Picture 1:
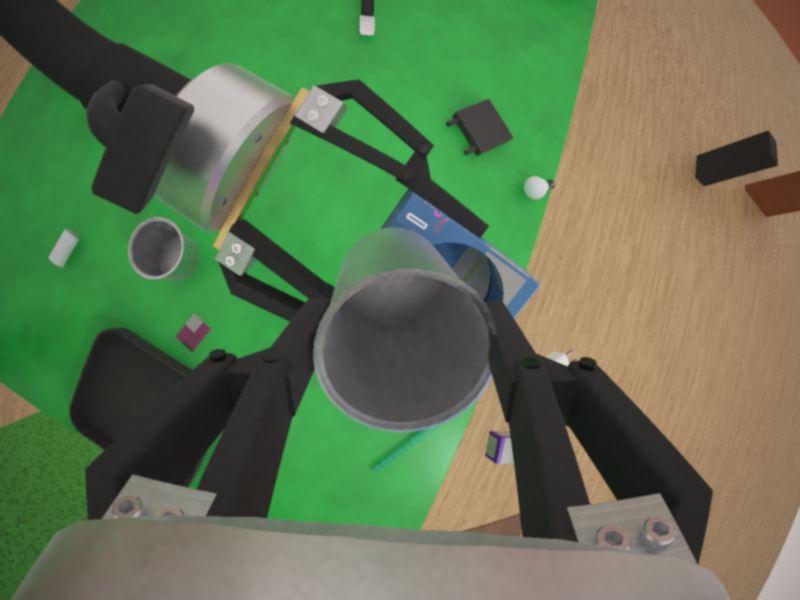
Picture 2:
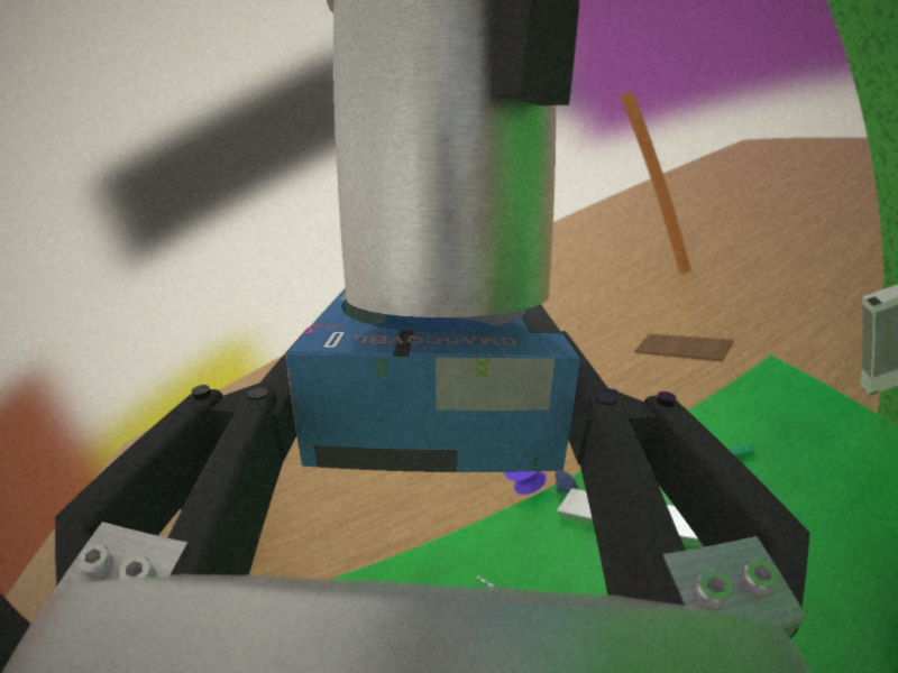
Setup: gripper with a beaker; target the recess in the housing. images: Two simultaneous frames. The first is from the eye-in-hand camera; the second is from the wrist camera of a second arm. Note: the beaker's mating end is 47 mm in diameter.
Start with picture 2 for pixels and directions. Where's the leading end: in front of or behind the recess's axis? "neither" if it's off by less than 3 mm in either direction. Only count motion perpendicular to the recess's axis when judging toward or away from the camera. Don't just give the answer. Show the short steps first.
Picture 2: leading end at [447, 291], recess at [434, 301]
Picture 1: leading end at [392, 279], recess at [448, 298]
Let g be the gap along the axis, d the offset away from picture 2's camera, and s the offset to the right in picture 2
s ≈ 3.4 mm
In picture 2 it looks 2.4 mm out along the axis: 0.97 g + 0.26 d = 2.4
In picture 1 it looks -17.2 mm out along the axis: 0.39 g + 0.76 d + 0.52 s = -17.2
Solving: g = 10.6 mm, d = -30.4 mm
Answer: in front

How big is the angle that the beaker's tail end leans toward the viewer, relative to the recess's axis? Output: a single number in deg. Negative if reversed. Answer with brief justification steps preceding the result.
If it were straight, the beaker would be seen about 76° from end-on
It's seen about 78° from end-on
Its tail end leans 78 - 76 = 2° away from the viewer, so its leading end points toward the viewer
Answer: -2

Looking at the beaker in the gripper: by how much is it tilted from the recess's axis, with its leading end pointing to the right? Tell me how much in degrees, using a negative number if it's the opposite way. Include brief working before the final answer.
Leading end at [447, 291]
50 mm back along its center line: [444, 77]
If it were straight, that would be at [450, 75]
The difference has a component of 5.8 px to the left
At about 4.5 px/mm, that's 5.8 / 4.5 = 1.3 mm
Its tail end leans asin(1.3 / 50) = 1° that way, so its leading end points to the right
Answer: 1

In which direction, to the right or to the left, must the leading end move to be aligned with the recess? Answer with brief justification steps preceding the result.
Leading end at [447, 291], recess at [434, 301]
Gap along the axis ≈ 10.6 mm
Pushed straight in, it lands at [447, 334]
Its miss has a component of 12.6 px to the right
Scale that way ≈ 3.68 px/mm
Offset = 12.6 / 3.68 = 3.4 mm
Answer: left

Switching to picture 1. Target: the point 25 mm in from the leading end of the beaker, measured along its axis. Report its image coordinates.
[396, 299]

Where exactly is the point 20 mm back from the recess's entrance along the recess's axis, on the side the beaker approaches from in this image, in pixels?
[454, 315]

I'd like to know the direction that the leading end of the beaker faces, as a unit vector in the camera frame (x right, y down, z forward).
[-0.08, -0.36, 0.93]

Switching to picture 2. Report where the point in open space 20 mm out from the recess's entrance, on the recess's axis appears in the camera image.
[435, 236]

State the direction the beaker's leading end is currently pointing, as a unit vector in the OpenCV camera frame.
[0.01, 0.96, 0.30]

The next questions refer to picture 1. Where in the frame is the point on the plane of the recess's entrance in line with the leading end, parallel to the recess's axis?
[391, 272]

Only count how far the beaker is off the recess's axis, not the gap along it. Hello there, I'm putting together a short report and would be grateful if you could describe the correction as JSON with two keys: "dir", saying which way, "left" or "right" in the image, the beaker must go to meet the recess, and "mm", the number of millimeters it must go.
{"dir": "right", "mm": 23.1}

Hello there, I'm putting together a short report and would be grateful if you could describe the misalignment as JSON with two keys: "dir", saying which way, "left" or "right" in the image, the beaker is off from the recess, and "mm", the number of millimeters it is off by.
{"dir": "left", "mm": 23.1}
